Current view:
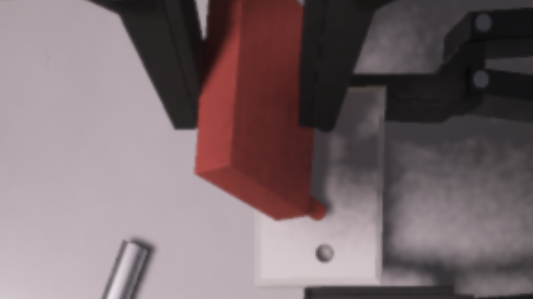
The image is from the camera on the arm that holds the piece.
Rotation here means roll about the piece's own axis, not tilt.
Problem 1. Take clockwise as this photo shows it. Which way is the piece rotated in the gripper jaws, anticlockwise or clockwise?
Clockwise
